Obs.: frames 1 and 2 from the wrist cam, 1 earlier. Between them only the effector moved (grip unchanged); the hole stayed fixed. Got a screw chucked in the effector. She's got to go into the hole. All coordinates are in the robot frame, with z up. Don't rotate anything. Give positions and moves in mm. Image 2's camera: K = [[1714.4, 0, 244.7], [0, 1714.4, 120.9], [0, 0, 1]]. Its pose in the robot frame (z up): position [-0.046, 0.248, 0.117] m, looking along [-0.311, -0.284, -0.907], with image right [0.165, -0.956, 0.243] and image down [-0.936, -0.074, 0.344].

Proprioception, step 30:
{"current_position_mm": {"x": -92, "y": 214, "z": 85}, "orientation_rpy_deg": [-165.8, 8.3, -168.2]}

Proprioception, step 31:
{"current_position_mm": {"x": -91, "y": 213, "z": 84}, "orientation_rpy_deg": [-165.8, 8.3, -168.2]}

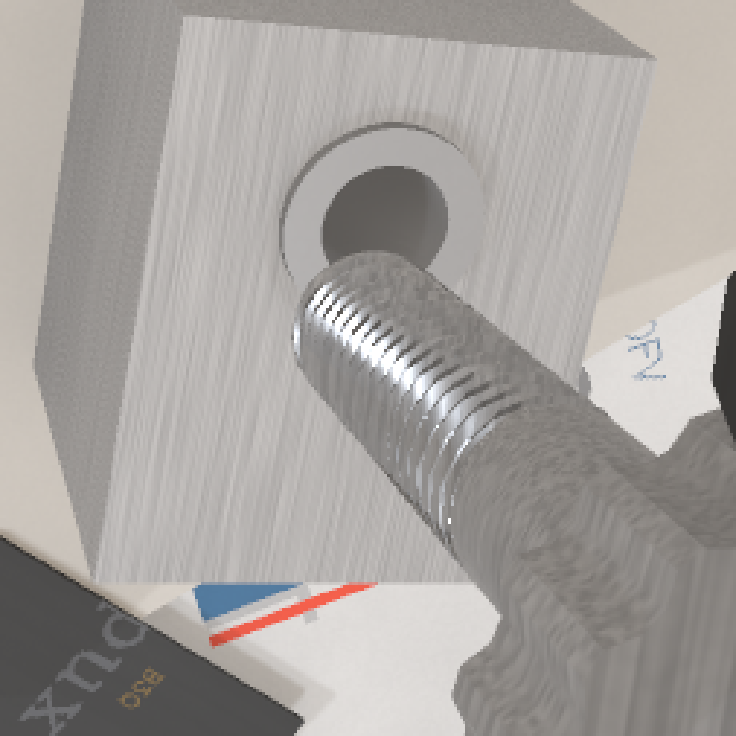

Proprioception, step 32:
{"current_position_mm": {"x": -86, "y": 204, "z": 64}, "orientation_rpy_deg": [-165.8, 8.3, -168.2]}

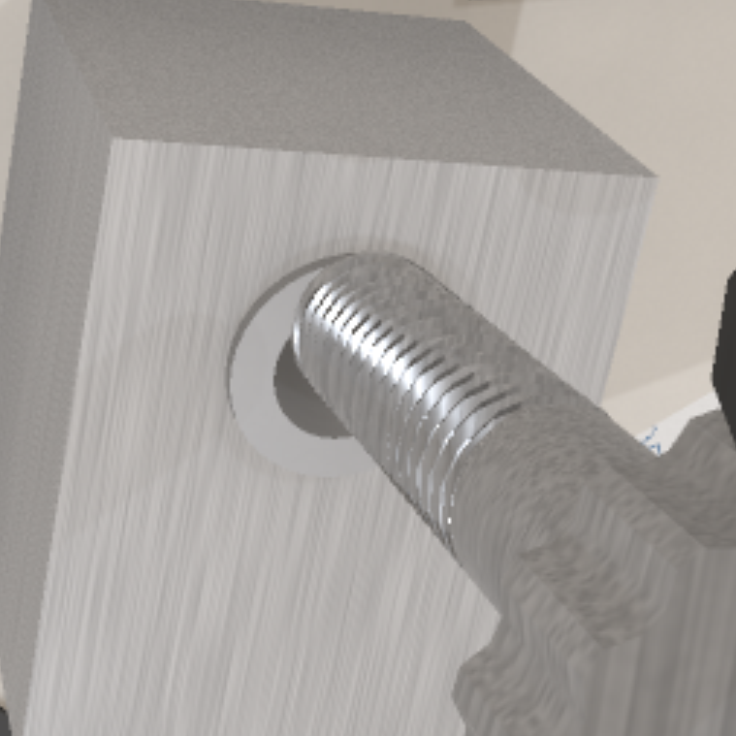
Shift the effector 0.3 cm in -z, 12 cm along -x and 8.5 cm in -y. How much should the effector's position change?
{"x": -120, "y": -85, "z": -3}

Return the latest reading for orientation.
[-165.8, 8.3, -168.2]
